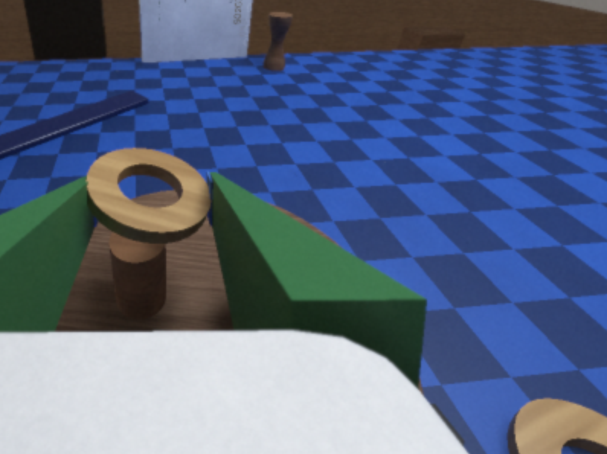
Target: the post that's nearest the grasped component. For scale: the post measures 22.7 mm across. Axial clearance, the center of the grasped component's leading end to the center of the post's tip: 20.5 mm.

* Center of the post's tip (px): (137,239)
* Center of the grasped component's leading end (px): (147,195)
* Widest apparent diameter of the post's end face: 57 px
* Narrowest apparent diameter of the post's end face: 42 px
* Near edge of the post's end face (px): (138,262)
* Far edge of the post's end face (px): (136,219)
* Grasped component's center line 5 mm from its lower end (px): (150,185)
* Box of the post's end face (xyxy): [109, 219, 165, 262]
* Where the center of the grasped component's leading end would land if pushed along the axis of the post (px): (149,234)
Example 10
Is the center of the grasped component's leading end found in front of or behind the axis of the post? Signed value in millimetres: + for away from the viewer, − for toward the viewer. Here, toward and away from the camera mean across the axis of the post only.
2.1
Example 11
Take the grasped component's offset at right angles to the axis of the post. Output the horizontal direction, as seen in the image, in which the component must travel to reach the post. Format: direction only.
left
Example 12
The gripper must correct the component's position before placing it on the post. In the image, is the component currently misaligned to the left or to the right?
To the right
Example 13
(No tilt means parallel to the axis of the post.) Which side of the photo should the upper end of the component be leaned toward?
The left.
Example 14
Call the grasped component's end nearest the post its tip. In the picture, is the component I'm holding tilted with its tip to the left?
Yes
